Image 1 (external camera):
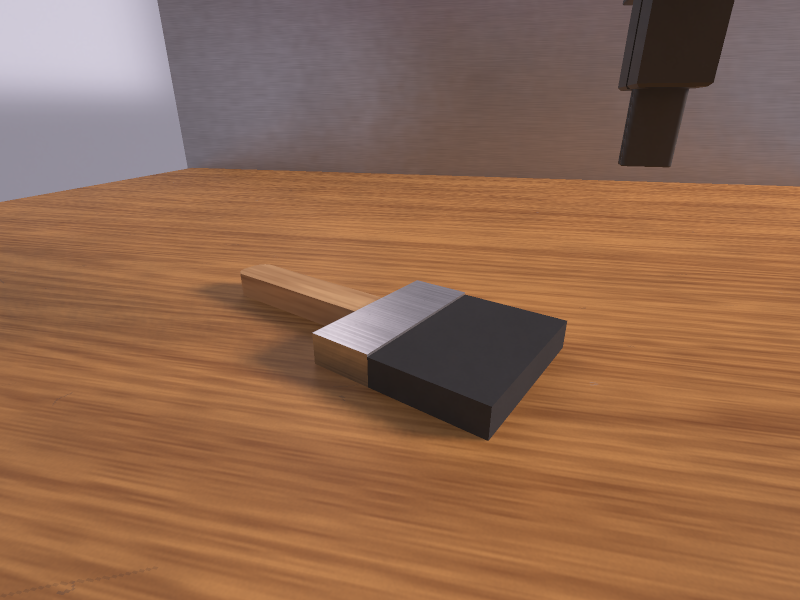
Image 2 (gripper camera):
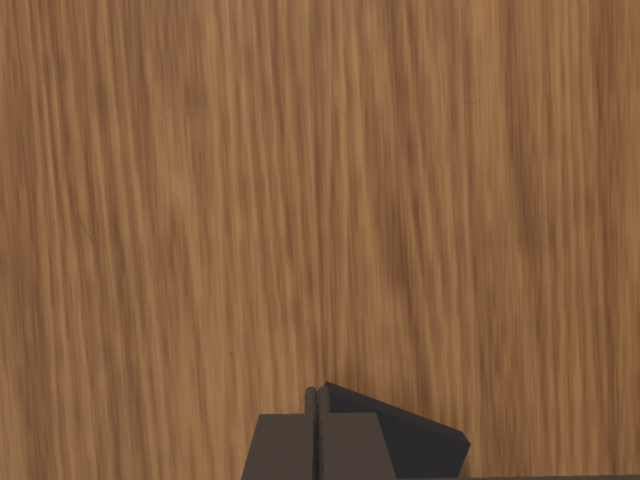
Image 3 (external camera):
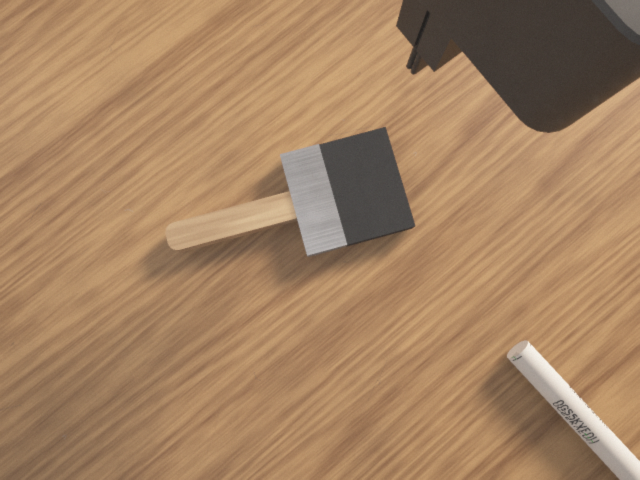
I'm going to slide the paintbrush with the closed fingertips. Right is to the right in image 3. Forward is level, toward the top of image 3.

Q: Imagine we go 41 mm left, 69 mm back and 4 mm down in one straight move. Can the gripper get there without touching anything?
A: Yes
